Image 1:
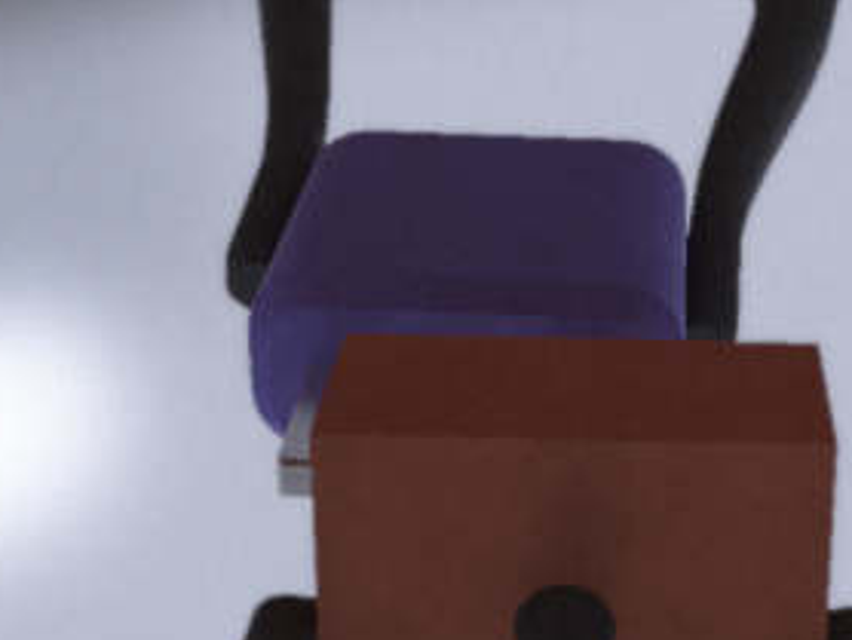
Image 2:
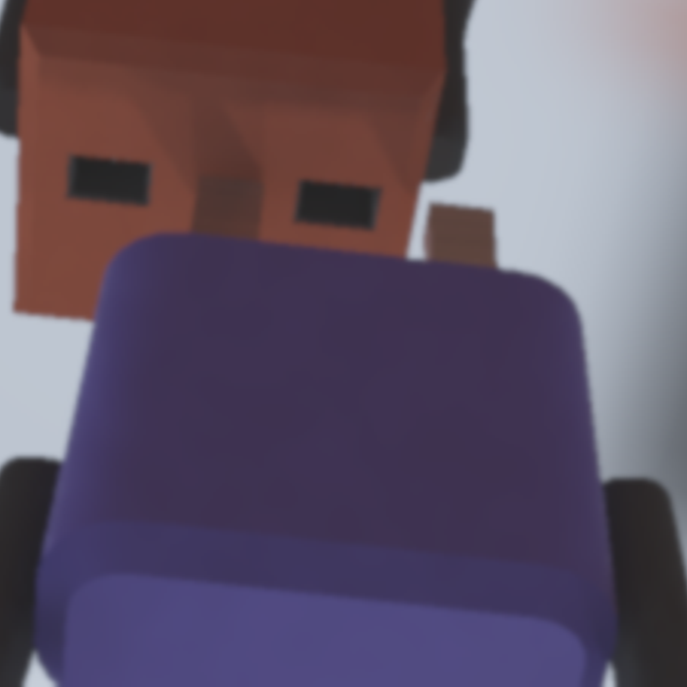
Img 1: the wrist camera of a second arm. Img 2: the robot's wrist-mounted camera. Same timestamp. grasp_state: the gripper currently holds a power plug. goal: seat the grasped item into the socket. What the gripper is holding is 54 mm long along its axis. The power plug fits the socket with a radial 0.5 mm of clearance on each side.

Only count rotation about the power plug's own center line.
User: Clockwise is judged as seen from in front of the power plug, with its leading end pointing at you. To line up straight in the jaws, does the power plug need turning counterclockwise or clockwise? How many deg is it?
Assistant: clockwise, 6°
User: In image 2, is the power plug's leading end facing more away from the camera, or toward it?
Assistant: away
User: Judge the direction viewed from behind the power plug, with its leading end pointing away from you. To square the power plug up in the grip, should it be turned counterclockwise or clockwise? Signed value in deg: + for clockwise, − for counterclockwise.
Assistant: -6
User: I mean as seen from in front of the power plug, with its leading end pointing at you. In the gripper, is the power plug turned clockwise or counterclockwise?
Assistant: counterclockwise
